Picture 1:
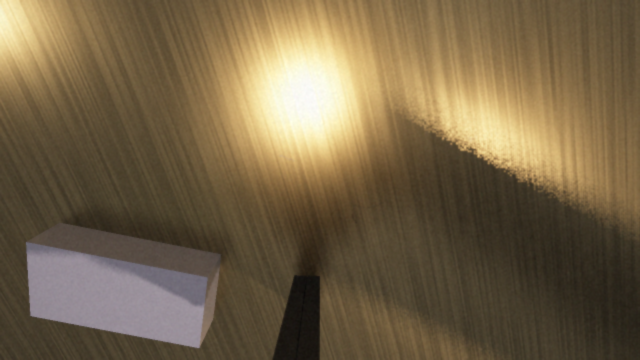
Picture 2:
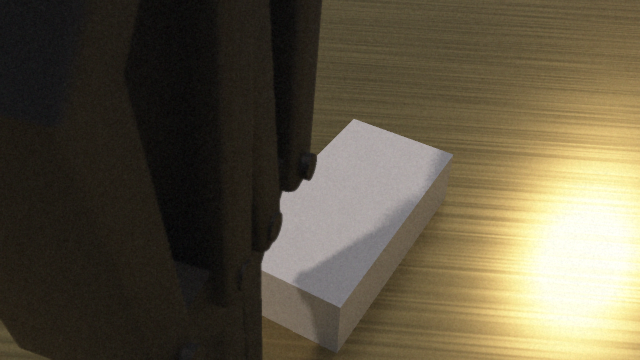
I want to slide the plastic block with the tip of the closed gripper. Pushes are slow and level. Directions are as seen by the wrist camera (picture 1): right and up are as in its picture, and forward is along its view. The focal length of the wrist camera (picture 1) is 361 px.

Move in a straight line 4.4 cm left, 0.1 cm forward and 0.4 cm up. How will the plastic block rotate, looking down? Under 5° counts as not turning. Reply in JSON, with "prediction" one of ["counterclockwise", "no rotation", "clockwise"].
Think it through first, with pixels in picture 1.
The push goes from (307, 295) to (201, 285).
In picture 1, it goes mostly left.
The center of mass is at (128, 284). Projected to the push's height, it's at (133, 279).
The push's line passes through the center of mass.
Pushing left, through the center of mass, slides it with almost no turn.
Answer: {"prediction": "no rotation"}
